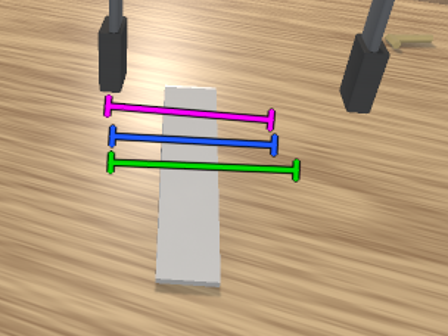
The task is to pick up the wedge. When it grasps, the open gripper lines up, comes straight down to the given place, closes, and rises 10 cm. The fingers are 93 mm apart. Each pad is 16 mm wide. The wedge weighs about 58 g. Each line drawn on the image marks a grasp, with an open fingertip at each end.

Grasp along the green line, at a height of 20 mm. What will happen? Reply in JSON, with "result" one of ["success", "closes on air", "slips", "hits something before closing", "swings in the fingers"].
{"result": "success"}
